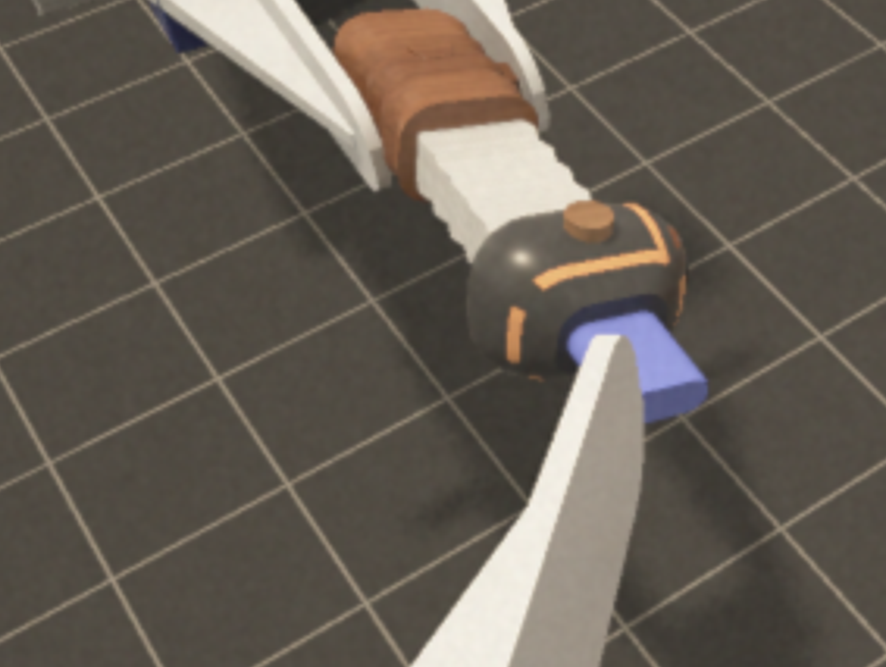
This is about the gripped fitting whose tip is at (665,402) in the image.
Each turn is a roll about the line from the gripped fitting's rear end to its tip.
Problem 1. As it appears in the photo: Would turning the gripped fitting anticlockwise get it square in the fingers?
Yes
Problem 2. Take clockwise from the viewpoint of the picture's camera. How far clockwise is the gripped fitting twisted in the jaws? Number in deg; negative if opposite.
14.2
